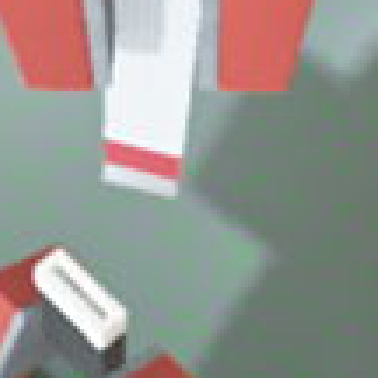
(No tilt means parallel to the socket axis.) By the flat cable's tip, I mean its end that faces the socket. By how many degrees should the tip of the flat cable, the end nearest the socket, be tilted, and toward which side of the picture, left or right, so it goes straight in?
2° to the right

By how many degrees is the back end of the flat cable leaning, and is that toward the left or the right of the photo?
2°, toward the right.

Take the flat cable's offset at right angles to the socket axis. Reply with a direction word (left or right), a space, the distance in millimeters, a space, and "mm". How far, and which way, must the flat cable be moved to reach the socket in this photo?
left 8.7 mm

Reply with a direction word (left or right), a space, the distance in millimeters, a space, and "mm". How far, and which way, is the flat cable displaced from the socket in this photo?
right 8.7 mm

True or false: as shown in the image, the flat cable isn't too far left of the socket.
True

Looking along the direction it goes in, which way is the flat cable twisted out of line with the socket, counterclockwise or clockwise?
It's twisted 31° counterclockwise out of line.

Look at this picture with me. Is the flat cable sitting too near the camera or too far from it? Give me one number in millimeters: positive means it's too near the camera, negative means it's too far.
-7.1 mm

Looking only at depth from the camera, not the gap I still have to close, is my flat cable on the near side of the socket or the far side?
It's on the far side.

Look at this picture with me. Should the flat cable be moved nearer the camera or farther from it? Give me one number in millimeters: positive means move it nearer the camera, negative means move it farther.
+7.1 mm
